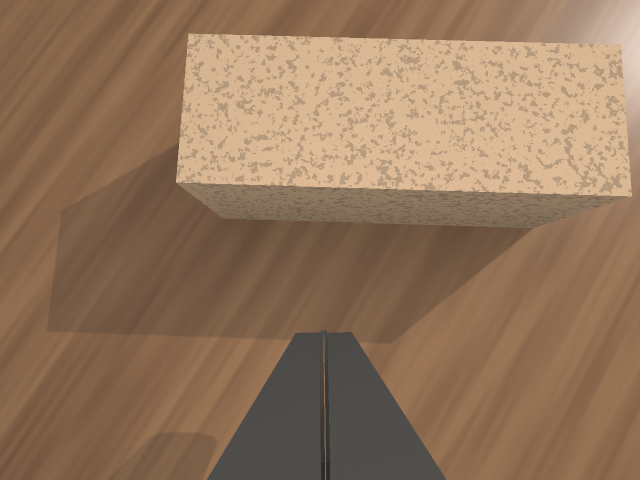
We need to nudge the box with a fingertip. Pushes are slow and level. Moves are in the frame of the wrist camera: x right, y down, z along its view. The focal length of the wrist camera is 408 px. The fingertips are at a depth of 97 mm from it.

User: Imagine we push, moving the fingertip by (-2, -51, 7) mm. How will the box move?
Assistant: It slides, and turns clockwise by about 15° (seen from above).

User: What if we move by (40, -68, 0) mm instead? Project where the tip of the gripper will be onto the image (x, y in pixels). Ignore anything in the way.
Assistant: (493, 58)

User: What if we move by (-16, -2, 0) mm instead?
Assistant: (257, 333)
